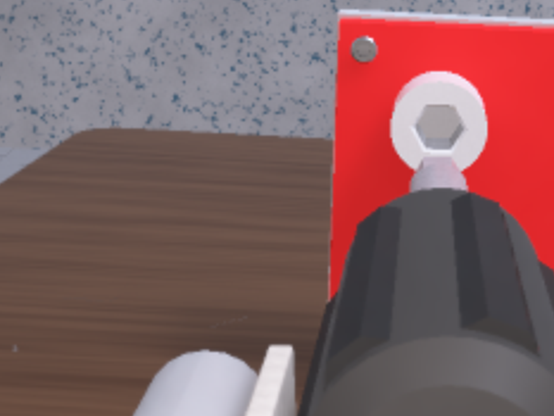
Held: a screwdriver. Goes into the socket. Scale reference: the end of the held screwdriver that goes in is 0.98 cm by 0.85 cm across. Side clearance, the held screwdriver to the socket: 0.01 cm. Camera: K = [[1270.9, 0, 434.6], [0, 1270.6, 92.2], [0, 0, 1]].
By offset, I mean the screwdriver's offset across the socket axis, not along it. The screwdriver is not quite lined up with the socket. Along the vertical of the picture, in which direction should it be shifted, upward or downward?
Upward
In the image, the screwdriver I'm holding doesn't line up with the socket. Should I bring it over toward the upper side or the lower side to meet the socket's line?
upper
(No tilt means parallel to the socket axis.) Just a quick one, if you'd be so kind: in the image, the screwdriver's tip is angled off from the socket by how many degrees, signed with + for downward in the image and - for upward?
+2°
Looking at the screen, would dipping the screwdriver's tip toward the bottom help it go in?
No
